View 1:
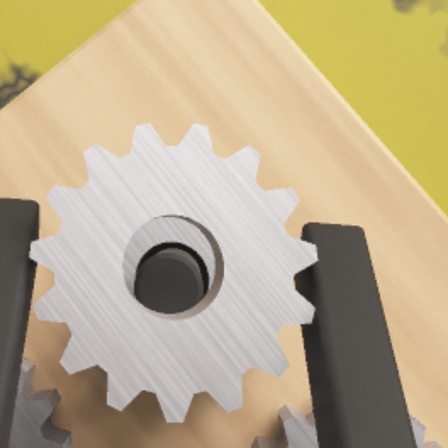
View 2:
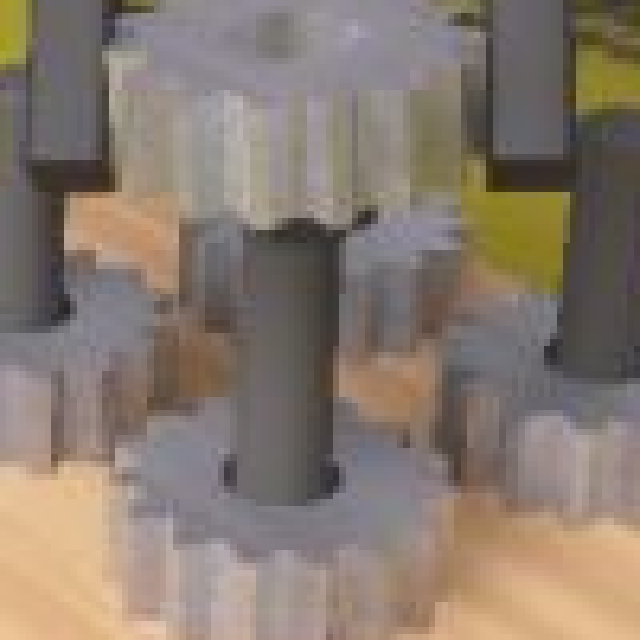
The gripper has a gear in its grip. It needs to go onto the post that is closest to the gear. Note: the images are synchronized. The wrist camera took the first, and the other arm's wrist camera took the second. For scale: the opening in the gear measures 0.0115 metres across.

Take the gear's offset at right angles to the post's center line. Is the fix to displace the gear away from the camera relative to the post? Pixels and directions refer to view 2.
Yes
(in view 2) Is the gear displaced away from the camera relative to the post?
No
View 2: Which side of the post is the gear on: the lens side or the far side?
the lens side
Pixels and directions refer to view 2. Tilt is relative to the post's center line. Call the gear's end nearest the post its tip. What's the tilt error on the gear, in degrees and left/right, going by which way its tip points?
4° right
